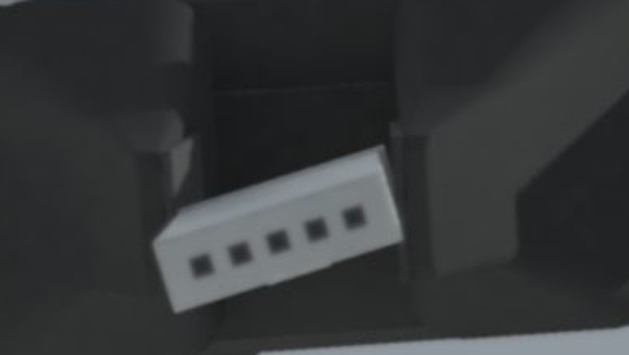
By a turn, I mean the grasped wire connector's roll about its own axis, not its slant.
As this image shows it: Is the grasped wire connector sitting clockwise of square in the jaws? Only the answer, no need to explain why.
No

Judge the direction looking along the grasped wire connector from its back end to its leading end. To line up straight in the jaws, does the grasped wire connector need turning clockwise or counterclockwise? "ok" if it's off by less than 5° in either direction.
Counterclockwise

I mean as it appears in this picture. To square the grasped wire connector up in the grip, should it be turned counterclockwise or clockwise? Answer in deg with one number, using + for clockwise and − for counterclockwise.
14

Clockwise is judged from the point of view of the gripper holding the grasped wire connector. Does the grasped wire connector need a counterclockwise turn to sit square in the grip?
Yes
